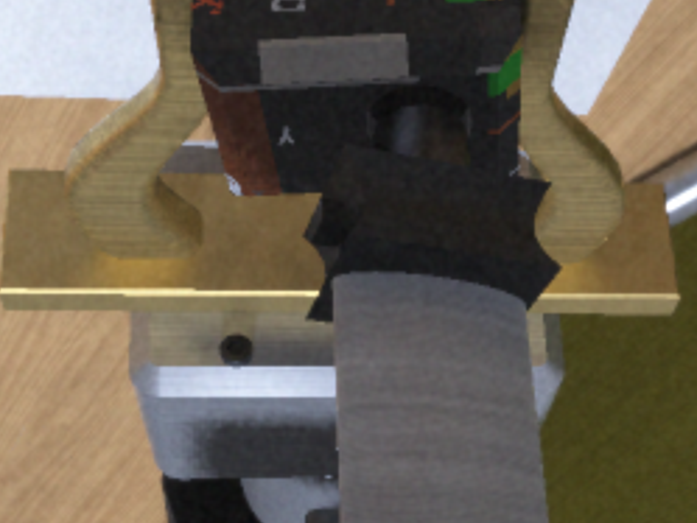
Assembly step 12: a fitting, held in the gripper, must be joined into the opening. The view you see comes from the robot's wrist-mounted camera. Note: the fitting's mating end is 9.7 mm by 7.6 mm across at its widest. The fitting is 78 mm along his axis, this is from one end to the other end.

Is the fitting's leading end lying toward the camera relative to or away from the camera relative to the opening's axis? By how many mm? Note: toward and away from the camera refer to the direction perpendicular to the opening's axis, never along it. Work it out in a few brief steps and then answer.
Tip at [419, 135], opening at [419, 123]
Gap along the axis ≈ 3.0 mm
Pushed straight in, it lands at [418, 111]
Its miss has a component of 11.4 px toward the camera
Scale that way ≈ 6.66 px/mm
Offset = 11.4 / 6.66 = 1.7 mm
Answer: toward, 1.7 mm
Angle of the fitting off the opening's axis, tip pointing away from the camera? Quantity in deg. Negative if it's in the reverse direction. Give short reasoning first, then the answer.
If it were straight, the fitting would be seen about 49° from end-on
It's seen about 52° from end-on
Its rear end leans 52 - 49 = 3° away from the camera, so its tip points toward the camera
Answer: -3
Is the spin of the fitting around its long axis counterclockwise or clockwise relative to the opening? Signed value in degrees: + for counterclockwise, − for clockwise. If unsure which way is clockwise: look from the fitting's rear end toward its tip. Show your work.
Across its tip, its midline runs from [376, 126] to [462, 143]
Matched to the opening, that would run from [374, 137] to [465, 132]
So it's rolled about 22° clockwise
Answer: -22
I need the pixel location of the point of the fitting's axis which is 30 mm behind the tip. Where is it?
[438, 398]
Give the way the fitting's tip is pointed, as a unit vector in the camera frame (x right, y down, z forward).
[-0.08, -0.91, 0.41]
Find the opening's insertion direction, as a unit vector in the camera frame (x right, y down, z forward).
[-0.07, -0.89, 0.45]
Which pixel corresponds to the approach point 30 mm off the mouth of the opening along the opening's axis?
[432, 372]
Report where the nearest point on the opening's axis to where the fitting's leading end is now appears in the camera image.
[420, 146]
